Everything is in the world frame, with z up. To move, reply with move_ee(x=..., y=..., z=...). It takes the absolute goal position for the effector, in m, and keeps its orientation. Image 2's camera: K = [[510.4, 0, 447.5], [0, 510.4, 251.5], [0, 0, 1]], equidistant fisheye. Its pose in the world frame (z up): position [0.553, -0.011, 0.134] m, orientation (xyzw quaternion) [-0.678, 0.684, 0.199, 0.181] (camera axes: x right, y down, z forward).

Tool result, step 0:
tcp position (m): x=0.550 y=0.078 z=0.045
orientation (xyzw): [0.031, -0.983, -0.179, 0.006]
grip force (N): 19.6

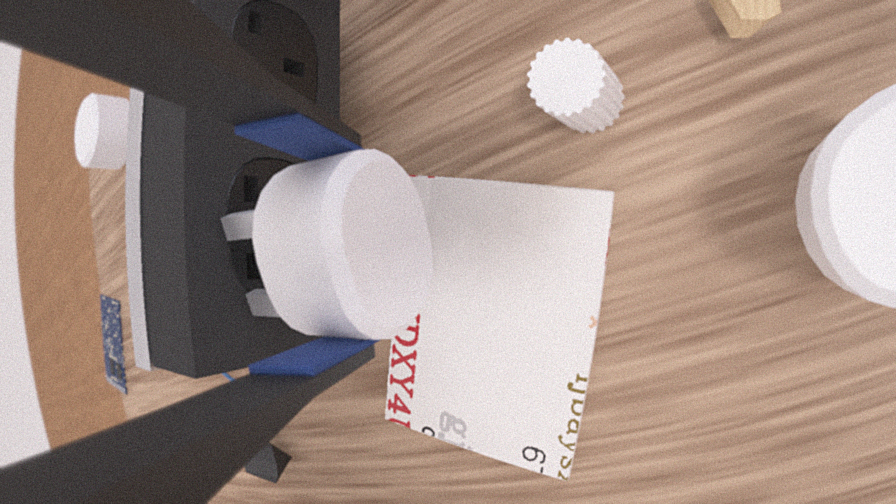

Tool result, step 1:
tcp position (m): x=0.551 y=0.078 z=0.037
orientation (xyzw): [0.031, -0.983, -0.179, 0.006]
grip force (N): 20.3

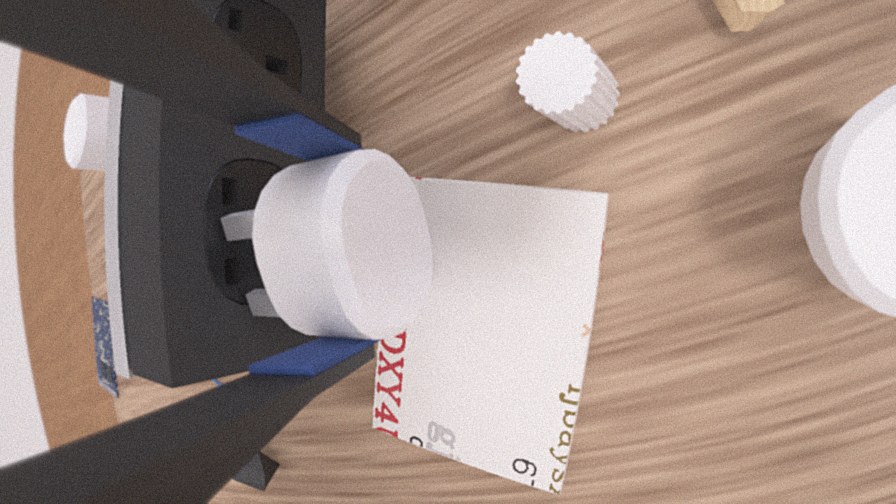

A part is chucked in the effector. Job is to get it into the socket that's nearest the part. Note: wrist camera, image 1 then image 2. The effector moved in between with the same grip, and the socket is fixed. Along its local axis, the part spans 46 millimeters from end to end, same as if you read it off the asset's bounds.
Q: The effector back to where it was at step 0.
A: move_ee(x=0.550, y=0.078, z=0.045)

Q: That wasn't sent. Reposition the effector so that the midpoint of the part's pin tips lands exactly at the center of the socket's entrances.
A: move_ee(x=0.557, y=0.080, z=0.038)
